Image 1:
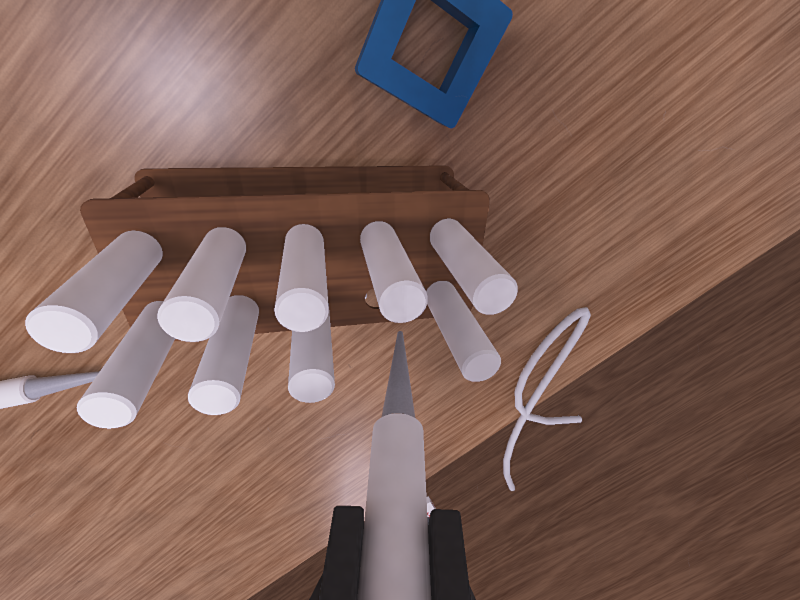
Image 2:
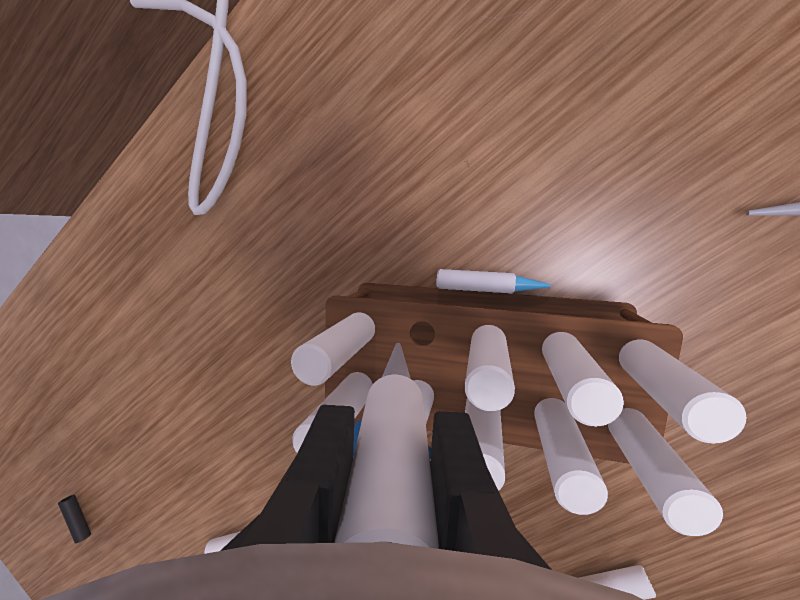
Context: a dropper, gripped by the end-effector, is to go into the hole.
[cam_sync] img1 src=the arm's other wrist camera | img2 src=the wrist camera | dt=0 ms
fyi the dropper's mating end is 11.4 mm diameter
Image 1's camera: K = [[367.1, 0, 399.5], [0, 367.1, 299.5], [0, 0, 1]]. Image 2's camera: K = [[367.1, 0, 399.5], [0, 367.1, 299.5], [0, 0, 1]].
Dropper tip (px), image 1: [400, 333]
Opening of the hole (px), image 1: [377, 298]
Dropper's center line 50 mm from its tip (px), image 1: [397, 433]
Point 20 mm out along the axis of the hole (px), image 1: [384, 322]
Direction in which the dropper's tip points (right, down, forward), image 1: [0.01, -0.53, 0.85]
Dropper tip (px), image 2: [398, 345]
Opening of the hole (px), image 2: [422, 333]
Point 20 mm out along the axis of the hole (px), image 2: [414, 346]
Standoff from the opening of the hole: 26.0 mm
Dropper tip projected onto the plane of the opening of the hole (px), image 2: [410, 329]
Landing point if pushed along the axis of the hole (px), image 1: [389, 300]

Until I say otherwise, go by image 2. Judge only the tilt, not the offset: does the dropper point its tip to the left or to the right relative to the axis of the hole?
Left

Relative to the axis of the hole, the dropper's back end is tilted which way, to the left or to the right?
Right

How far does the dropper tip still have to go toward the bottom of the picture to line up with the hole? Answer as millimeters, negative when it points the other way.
2.0

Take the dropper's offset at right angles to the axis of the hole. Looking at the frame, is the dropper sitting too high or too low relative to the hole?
Too high

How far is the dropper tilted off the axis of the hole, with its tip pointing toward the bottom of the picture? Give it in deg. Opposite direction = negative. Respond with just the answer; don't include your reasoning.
0

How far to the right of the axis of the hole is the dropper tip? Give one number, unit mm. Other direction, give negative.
-5.4

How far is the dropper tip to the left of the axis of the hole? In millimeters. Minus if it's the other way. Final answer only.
5.4
